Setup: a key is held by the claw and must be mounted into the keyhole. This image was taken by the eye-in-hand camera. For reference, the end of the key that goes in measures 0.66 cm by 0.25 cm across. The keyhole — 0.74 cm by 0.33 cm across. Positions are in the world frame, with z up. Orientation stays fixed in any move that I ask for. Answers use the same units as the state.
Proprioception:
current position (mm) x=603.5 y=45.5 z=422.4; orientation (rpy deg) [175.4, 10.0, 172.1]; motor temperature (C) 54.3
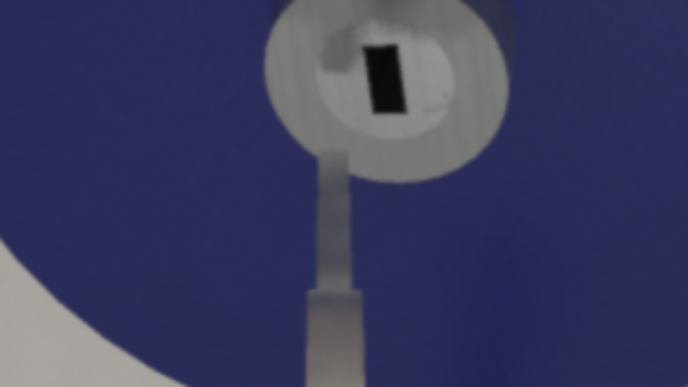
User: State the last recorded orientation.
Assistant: [175.4, 10.0, 172.1]

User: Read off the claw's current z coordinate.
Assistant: 422.4
